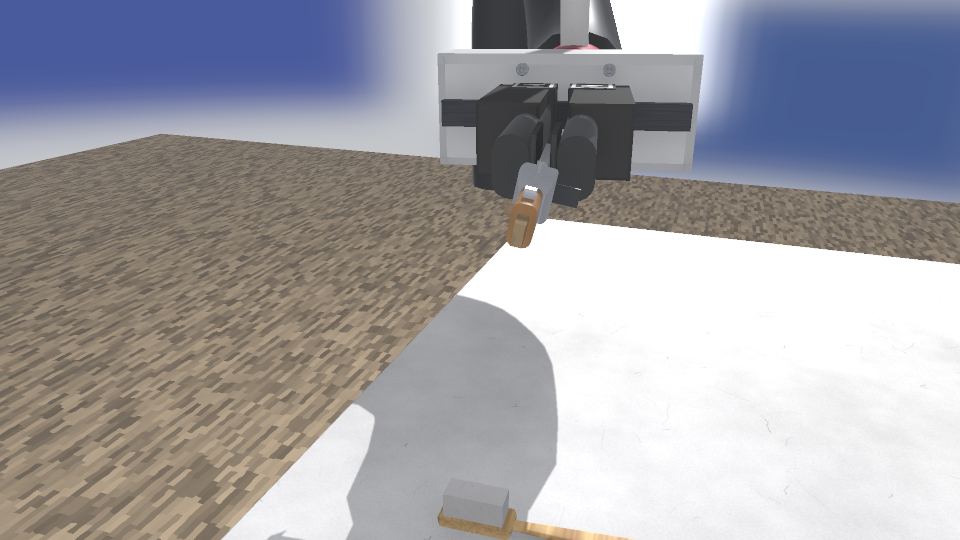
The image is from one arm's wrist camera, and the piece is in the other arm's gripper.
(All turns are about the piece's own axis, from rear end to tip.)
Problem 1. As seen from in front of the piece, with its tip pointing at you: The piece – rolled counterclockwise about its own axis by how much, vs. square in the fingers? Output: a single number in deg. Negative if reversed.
-11
